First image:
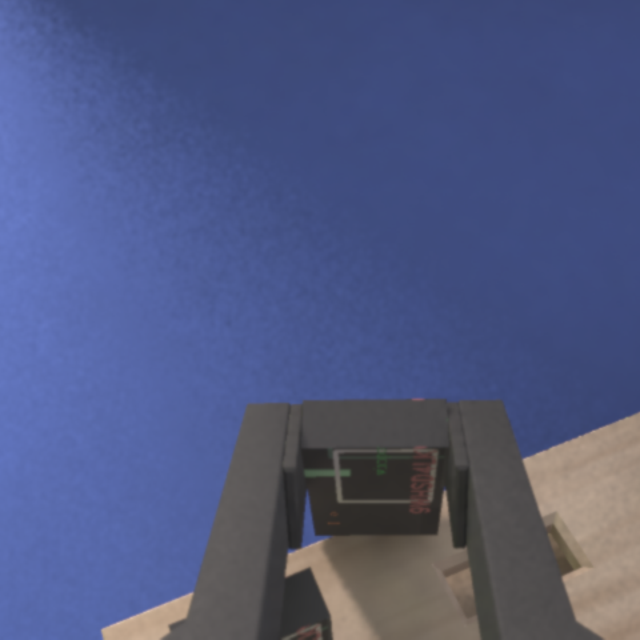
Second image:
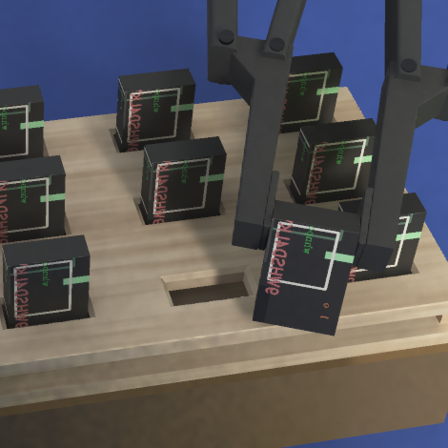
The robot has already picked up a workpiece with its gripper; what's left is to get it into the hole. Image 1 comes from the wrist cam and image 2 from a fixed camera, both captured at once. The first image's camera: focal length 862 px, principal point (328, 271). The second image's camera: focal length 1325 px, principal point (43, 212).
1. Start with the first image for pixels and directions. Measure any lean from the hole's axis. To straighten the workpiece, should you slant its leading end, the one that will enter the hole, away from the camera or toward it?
toward
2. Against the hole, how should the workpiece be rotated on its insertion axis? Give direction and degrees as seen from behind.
Anticlockwise 24°
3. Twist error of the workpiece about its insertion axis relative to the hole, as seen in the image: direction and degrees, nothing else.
clockwise 24°
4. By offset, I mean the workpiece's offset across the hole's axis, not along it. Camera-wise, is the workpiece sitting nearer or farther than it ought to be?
farther
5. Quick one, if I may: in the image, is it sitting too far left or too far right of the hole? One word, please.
left
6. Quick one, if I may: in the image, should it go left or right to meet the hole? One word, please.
right
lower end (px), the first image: (375, 513)
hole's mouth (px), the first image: (512, 565)
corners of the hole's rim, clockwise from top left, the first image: (442, 567), (554, 519), (583, 564), (467, 615)
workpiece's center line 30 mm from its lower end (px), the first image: (374, 446)
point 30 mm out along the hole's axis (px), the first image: (535, 485)
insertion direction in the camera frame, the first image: [0.03, 0.69, 0.72]
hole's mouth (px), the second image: (210, 285)
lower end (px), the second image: (294, 318)
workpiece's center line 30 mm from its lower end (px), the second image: (311, 239)
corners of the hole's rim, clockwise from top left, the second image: (165, 279), (244, 268), (254, 291), (174, 302)
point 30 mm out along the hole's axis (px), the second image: (219, 214)
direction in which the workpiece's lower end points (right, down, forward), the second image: [-0.05, 0.79, 0.61]
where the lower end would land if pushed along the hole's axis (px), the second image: (293, 323)
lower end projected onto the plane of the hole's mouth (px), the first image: (375, 518)
